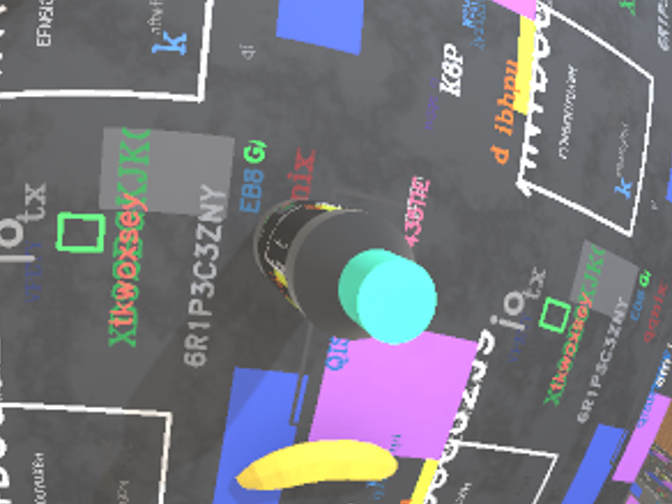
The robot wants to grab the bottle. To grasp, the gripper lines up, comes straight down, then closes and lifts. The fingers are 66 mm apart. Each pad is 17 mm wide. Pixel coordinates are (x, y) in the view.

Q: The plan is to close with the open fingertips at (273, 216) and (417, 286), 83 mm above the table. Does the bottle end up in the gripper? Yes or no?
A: Yes
